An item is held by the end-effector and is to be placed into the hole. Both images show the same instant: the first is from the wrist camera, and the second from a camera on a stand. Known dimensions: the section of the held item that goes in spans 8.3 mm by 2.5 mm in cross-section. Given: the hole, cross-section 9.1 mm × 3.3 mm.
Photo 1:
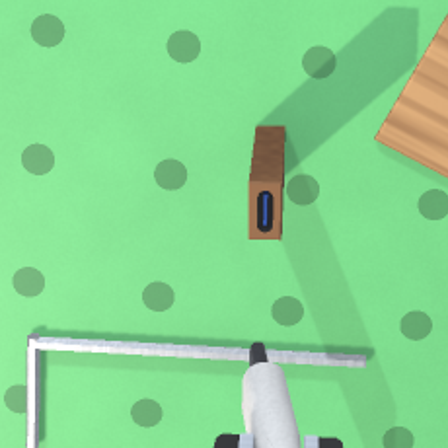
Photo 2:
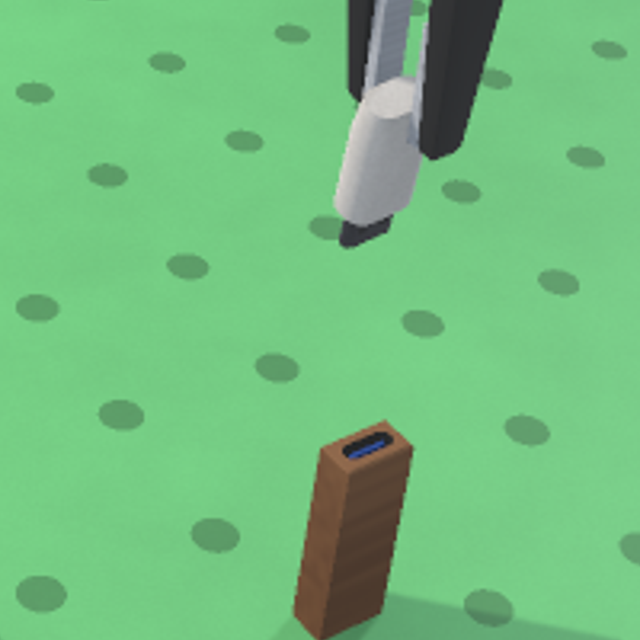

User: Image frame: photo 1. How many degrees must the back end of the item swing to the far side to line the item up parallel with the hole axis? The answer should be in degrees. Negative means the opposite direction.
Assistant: -6
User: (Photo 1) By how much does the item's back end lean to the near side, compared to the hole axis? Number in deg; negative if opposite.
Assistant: -6
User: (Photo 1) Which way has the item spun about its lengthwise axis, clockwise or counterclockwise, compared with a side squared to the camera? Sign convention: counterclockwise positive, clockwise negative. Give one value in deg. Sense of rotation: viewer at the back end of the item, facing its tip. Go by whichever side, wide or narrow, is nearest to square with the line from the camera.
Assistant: -12
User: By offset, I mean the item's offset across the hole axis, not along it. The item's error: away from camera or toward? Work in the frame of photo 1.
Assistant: Away from the camera.
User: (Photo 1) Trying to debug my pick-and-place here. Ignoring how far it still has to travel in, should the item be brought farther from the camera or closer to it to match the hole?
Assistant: Closer
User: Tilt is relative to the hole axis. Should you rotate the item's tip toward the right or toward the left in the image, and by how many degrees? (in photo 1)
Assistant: Toward the right, 11°
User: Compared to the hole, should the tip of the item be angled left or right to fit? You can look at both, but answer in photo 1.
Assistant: Right.
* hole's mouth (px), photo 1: [265, 211]
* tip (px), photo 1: [256, 361]
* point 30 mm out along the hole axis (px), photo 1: [259, 281]
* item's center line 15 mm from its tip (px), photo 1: [270, 424]
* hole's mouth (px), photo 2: [367, 445]
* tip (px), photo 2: [363, 235]
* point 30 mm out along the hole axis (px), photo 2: [396, 286]
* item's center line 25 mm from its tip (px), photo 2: [395, 110]
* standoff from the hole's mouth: 42 mm
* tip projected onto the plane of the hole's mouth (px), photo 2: [324, 464]
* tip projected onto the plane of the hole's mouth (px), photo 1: [265, 249]
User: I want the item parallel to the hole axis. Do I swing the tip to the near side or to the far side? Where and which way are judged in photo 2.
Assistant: near side
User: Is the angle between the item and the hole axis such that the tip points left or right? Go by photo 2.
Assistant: left
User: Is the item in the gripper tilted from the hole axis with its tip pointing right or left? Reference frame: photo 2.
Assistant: left
